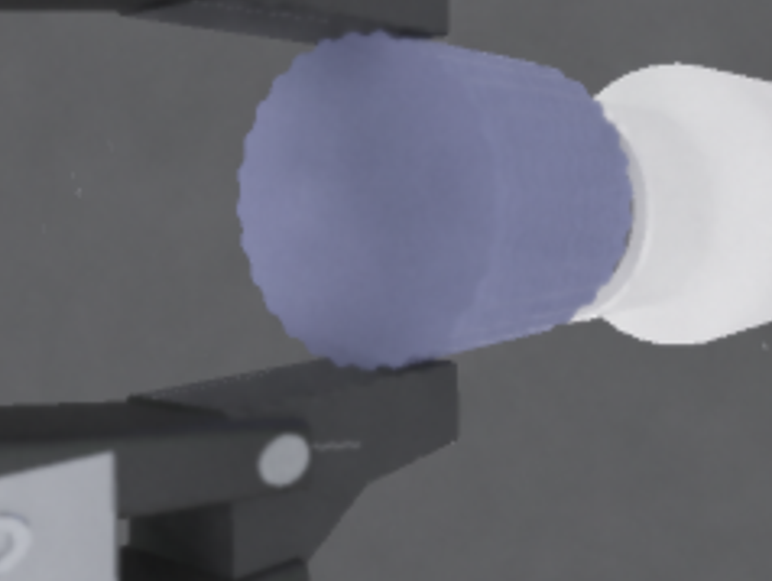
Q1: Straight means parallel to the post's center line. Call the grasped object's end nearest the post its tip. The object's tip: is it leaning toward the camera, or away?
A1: away
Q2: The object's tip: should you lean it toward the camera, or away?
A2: toward
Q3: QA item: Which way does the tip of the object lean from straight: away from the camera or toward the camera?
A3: The tip leans 4.3° away from the camera.
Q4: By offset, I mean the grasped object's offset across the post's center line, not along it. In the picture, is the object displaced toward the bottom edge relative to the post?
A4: No
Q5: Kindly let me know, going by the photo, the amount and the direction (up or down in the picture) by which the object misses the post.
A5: Up, 1.9 mm
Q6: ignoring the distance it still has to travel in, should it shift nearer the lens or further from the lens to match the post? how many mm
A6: nearer the lens, 1.2 mm
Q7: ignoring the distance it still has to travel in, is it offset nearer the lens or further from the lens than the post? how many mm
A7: further from the lens, 1.2 mm
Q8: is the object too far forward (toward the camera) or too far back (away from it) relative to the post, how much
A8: too far back, 1.2 mm
